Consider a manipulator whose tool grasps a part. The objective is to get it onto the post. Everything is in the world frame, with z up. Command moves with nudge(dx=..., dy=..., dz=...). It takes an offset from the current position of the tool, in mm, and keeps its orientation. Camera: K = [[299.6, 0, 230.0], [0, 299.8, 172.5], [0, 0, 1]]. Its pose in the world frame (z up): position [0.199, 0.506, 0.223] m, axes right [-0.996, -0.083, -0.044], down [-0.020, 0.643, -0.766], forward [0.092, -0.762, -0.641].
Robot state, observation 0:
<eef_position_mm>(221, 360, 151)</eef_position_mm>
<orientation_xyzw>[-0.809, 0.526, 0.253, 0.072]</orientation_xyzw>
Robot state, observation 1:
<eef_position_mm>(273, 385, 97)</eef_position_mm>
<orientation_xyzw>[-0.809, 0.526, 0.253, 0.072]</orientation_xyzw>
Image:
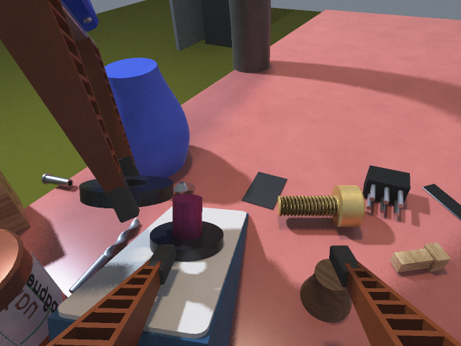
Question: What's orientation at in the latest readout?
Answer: [-0.809, 0.526, 0.253, 0.072]

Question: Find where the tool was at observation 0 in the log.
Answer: (221, 360, 151)

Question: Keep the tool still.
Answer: nudge(dx=0, dy=0, dz=0)
